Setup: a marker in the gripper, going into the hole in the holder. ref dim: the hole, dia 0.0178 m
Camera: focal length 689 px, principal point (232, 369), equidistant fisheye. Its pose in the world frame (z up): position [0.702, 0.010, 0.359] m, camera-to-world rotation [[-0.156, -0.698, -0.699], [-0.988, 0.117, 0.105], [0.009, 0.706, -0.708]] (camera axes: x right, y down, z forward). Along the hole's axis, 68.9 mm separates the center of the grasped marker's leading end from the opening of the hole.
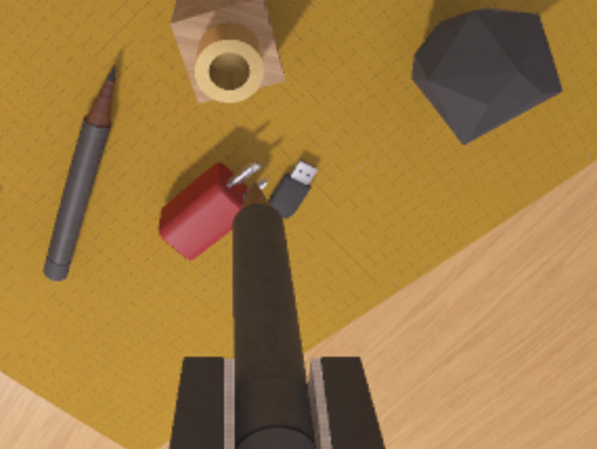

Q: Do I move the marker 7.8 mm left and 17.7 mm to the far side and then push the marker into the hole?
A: Not yet. That move goes the wrong way. Swing the marker's tail end 6° to the far side, pivoting on its leading end. Shift the marker 7.8 mm left and 17.7 mm to the near side. Then guide it straight in.
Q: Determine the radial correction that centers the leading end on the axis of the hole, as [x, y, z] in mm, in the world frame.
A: [18.5, 5.8, 0.0]
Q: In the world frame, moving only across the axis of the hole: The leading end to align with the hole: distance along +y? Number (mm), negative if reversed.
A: 5.8
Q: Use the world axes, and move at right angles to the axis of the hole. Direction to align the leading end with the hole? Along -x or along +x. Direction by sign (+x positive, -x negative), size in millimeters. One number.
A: 18.5
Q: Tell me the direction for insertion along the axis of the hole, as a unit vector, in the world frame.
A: [0.00, 0.00, -1.00]
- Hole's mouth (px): (229, 71)
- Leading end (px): (254, 183)
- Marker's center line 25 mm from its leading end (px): (256, 213)
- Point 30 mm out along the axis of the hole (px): (229, 97)
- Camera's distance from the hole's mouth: 30.4 cm
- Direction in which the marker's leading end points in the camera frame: [-0.01, -0.63, 0.78]
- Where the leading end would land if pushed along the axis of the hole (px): (248, 107)
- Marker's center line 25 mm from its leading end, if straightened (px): (257, 220)
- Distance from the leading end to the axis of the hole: 19.4 mm
